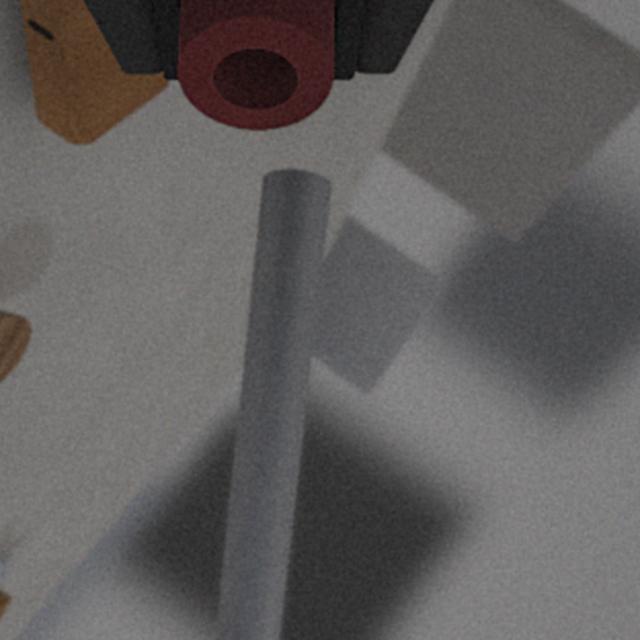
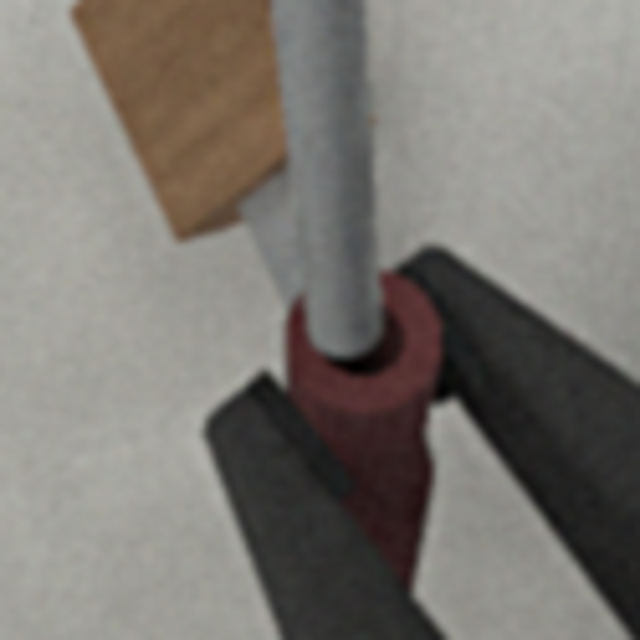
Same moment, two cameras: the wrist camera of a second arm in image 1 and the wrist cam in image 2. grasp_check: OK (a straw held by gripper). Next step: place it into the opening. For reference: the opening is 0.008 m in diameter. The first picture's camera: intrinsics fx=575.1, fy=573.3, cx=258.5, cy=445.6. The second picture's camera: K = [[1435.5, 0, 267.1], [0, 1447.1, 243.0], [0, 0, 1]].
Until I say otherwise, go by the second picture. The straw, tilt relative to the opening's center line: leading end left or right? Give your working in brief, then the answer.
Leading end at [344, 325]
30 mm back along its center line: [323, 59]
If it were straight, that would be at [349, 127]
The difference has a component of 30.0 px left
At about 14.92 px/mm, that's 30.0 / 14.92 = 2.0 mm
Its tail end leans asin(2.0 / 30) = 4° that way, so its leading end points right
=> right
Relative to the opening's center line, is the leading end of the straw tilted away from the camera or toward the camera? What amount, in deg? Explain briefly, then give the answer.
Leading end at [344, 325]
30 mm back along its center line: [323, 59]
If it were straight, that would be at [349, 127]
The difference has a component of 72.5 px away from the camera
At about 12.41 px/mm, that's 72.5 / 12.41 = 5.8 mm
Its tail end leans asin(5.8 / 30) = 11° that way, so its leading end points toward the camera
=> toward, 11°
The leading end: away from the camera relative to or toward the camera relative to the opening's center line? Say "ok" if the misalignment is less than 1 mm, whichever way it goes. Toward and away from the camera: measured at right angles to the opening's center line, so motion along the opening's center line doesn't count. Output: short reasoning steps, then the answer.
The second picture: leading end at [344, 325], opening at [361, 337]
The first picture: leading end at [297, 182], opening at [255, 81]
Let g be the gap along the axis, d the offset away from the second picture's camera, and s the offset to the right in the second picture
s ≈ -1.5 mm
In the second picture it looks 0.9 mm out along the axis: 0.43 g + 0.9 d + 0.01 s = 0.9
In the first picture it looks 7.5 mm out along the axis: 0.79 g + 0.46 d - 0.4 s = 7.5
Solving: g = 11.3 mm, d = -4.4 mm
=> toward
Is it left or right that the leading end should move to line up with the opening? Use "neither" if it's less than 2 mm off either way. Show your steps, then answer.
Leading end at [344, 325], opening at [361, 337]
Gap along the axis ≈ 11.1 mm
Pushed straight in, it lands at [343, 379]
Its miss has a component of 16.8 px left
Scale that way ≈ 10.94 px/mm
Offset = 16.8 / 10.94 = 1.5 mm
=> neither
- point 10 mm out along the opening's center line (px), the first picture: [253, 182]
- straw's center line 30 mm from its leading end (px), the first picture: [261, 511]
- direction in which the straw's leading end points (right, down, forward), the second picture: [0.09, 0.65, 0.76]
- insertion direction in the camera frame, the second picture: [0.04, 0.48, 0.88]
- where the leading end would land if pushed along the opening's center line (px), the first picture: [299, 65]
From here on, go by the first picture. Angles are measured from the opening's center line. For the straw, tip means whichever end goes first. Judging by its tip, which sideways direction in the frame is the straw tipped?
Right
